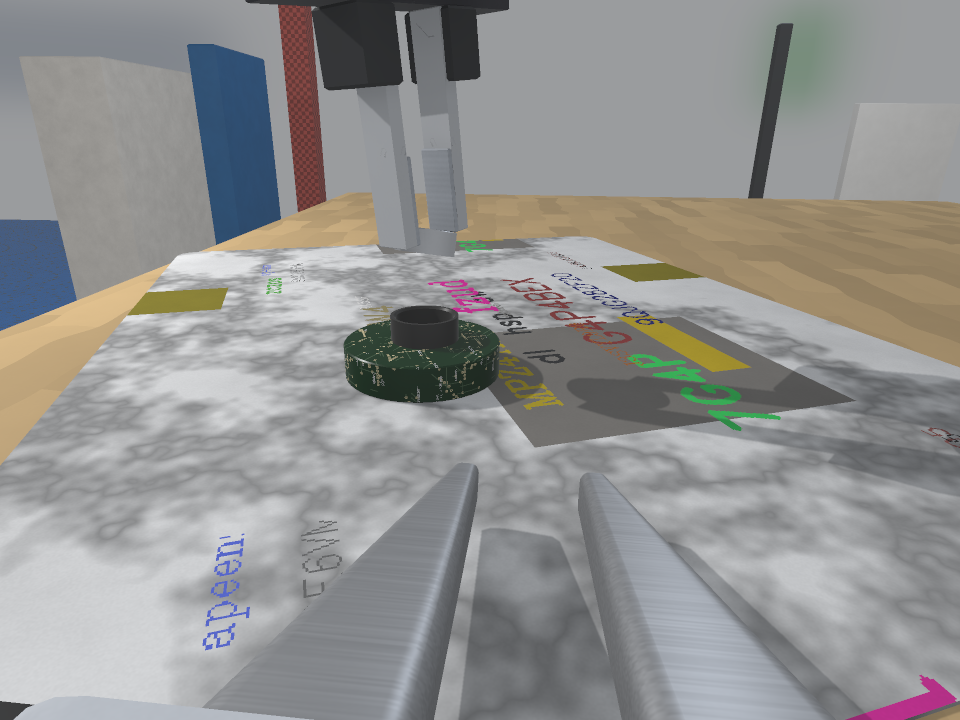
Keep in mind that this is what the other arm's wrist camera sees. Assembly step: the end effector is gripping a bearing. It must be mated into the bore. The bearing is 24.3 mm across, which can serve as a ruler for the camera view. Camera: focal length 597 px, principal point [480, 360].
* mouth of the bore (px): [424, 314]
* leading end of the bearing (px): [424, 253]
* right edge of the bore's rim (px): [453, 314]
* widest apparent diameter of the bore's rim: 57 px
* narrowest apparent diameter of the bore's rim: 16 px
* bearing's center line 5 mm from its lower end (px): [425, 240]
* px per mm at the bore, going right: 2.3
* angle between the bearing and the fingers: 18 degrees
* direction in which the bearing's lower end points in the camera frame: [-0.12, 0.98, 0.18]
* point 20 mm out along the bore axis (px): [423, 268]
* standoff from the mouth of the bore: 27.0 mm
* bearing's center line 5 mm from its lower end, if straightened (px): [424, 240]
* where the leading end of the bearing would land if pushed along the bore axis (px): [426, 317]

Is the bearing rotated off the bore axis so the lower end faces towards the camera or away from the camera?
towards

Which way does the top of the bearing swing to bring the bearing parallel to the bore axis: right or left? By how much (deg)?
left, 7 degrees

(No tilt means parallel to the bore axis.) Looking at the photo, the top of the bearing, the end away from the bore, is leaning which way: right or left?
right

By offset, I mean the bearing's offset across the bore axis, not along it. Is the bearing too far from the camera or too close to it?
Too close to the camera, by 3.9 mm.

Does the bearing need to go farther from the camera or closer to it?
Farther from the camera, by 3.9 mm.
